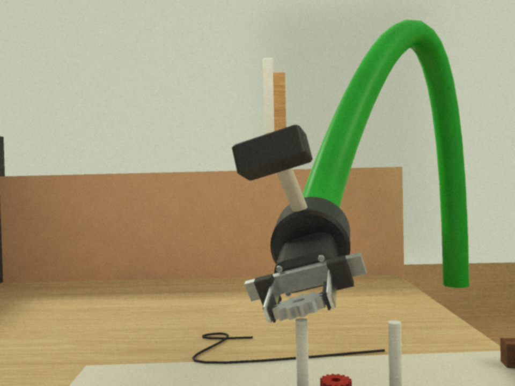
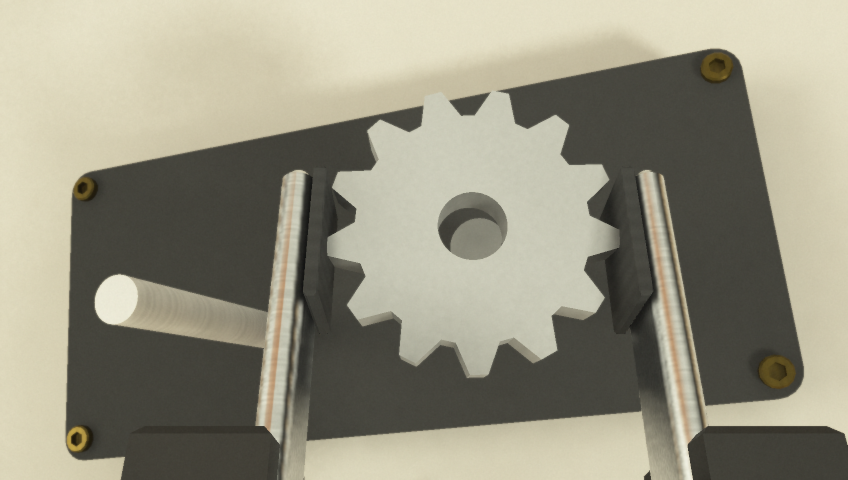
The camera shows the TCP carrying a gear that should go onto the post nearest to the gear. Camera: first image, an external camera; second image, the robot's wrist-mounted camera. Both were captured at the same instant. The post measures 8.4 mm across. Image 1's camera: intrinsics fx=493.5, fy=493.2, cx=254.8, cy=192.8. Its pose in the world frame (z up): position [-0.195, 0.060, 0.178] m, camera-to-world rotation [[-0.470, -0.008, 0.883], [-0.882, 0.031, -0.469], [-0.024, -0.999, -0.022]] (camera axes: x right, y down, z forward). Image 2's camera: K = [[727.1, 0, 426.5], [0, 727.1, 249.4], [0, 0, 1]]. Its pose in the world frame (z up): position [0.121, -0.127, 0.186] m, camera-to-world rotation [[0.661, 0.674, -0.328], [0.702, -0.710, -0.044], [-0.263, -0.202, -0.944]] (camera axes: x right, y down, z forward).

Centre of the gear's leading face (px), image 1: (301, 311)
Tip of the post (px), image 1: (301, 319)
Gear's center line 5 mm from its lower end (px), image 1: (299, 304)
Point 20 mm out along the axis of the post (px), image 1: (300, 291)
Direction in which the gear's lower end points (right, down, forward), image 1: [0.28, 0.96, -0.04]
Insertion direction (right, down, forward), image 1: [0.02, 1.00, 0.02]
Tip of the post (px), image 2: (478, 245)
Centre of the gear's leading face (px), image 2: (469, 239)
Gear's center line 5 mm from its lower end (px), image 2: (471, 230)
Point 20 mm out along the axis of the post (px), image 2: (445, 211)
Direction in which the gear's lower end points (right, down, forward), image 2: [0.00, 0.22, 0.98]
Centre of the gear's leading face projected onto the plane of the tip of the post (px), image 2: (477, 247)
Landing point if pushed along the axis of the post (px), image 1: (301, 319)

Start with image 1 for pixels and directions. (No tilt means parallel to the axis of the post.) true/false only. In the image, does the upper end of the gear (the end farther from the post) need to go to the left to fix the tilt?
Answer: false

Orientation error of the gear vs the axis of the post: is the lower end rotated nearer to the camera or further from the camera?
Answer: Nearer

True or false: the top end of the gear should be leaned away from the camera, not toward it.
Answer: False
